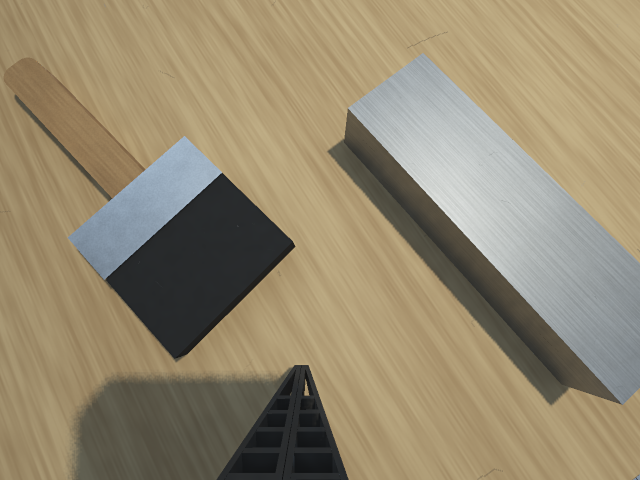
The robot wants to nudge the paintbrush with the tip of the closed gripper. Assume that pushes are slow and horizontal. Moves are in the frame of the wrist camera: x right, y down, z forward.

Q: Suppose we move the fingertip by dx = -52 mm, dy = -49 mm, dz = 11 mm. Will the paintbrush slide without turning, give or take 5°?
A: Yes
